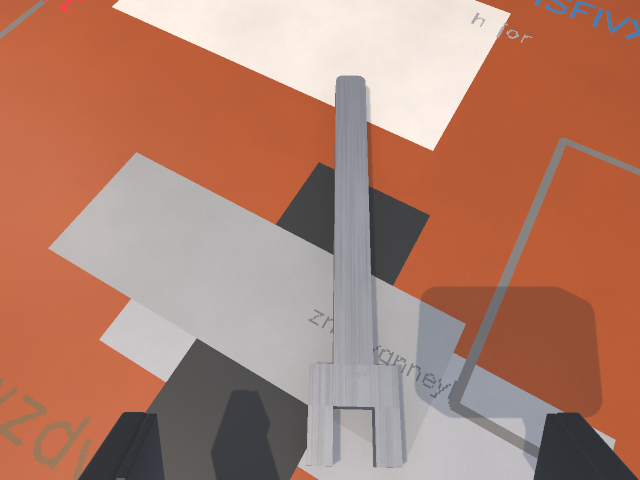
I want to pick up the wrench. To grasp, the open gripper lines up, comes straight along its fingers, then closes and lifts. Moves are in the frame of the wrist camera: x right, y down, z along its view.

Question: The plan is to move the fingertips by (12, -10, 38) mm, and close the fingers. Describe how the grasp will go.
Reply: It's held firmly, and lifts cleanly.
